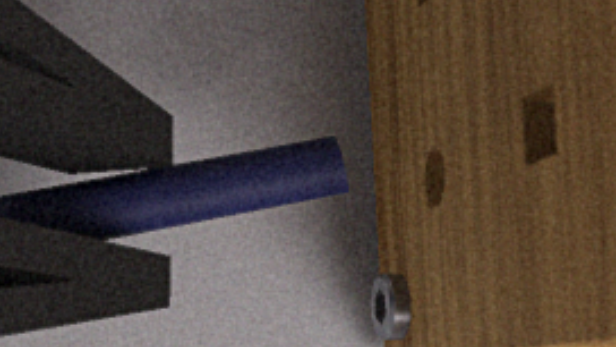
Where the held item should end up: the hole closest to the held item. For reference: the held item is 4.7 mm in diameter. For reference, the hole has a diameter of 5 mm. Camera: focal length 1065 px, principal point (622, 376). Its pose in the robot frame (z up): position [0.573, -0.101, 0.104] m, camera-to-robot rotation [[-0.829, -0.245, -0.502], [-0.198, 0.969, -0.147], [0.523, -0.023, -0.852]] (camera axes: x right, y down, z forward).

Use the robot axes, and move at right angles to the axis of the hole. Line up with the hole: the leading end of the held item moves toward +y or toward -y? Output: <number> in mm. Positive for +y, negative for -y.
0.7

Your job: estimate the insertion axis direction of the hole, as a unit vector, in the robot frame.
[-0.96, -0.29, 0.00]

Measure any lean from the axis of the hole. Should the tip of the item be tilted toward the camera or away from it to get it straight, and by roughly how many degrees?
Away from the camera, 11°

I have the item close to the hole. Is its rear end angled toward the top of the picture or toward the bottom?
Bottom

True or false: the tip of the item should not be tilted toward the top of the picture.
True
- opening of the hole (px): (432, 177)
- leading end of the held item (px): (341, 164)
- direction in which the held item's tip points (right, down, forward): [0.92, -0.25, 0.30]
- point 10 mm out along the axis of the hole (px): (317, 171)
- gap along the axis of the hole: 7.9 mm
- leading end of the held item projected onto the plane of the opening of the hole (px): (431, 169)
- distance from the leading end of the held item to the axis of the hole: 0.8 mm
